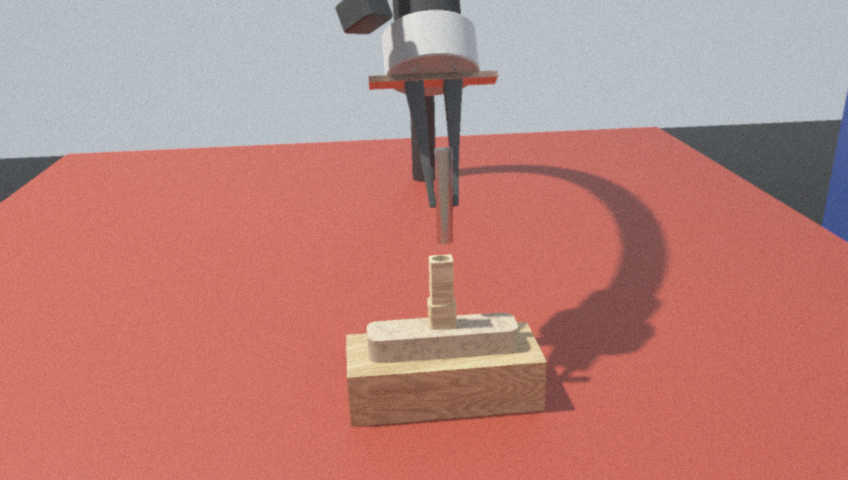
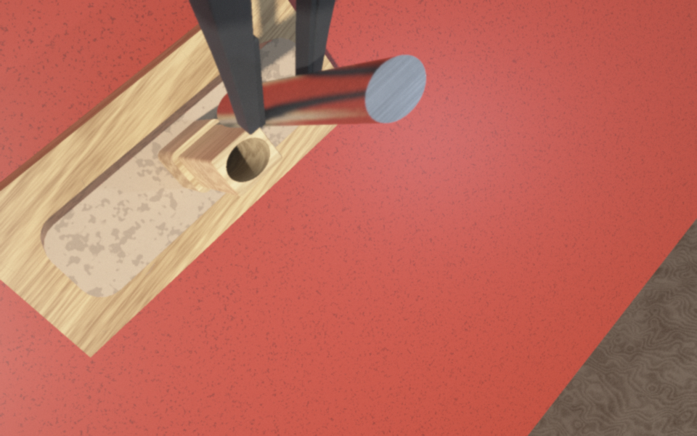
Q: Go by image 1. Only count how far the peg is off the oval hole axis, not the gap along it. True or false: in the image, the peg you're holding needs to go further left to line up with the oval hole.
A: True
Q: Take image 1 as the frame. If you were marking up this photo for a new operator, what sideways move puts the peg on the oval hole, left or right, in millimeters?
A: Left, 3.4 mm
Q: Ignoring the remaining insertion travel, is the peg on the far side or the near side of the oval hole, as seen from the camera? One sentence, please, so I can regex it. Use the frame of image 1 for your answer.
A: It is on the far side.
